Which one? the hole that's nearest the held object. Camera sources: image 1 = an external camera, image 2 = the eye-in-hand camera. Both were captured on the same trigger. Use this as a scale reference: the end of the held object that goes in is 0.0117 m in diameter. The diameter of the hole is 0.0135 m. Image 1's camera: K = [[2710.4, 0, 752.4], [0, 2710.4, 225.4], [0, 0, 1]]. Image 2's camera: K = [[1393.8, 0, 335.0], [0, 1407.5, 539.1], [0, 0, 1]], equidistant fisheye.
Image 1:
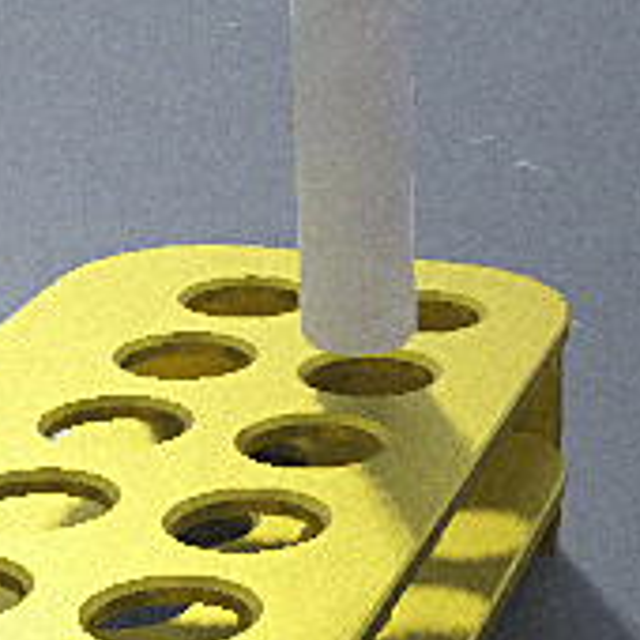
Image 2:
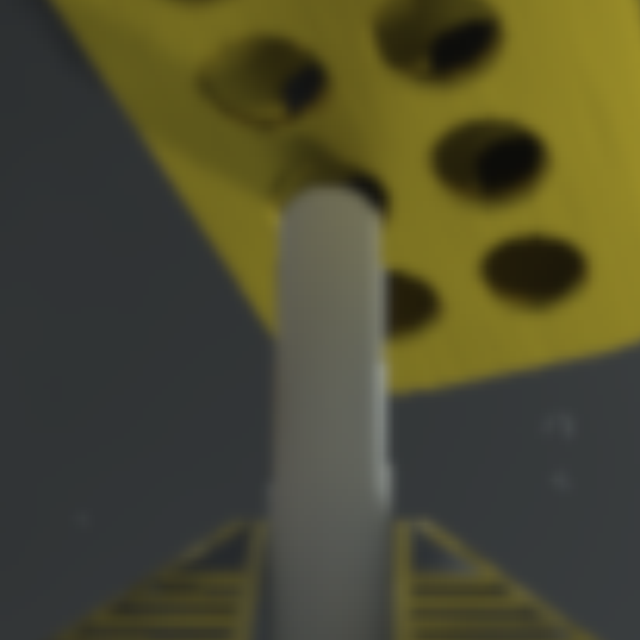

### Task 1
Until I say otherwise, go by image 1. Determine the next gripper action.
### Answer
Move the held object 1.1 mm to the right and 1.5 mm further from the camera. Then push it straight in.
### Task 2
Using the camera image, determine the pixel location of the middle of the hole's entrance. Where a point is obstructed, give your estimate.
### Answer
(370,371)
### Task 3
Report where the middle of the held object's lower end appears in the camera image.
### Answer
(358,338)
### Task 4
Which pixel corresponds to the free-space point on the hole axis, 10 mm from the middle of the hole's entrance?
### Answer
(370,279)
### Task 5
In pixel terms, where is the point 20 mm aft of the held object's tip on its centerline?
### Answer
(354,149)
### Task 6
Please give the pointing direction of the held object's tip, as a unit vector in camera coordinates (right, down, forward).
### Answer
[-0.02, 0.96, 0.28]
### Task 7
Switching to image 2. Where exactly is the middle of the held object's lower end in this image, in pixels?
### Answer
(329,219)
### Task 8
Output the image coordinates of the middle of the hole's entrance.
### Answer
(330,206)
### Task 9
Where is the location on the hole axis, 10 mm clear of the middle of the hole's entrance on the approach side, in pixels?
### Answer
(327,267)
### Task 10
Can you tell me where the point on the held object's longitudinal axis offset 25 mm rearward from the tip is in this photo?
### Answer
(329,388)
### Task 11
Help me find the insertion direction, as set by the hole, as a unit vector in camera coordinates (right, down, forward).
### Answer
[0.02, -0.85, 0.53]
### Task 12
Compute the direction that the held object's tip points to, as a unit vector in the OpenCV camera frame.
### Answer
[0.00, -0.85, 0.53]
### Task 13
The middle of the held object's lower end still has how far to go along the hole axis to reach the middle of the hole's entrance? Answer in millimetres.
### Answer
4.2 mm
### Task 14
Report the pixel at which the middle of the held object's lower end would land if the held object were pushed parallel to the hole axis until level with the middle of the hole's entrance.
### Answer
(330,195)
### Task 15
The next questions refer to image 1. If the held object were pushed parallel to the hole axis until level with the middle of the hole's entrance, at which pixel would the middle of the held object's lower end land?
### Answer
(359,376)
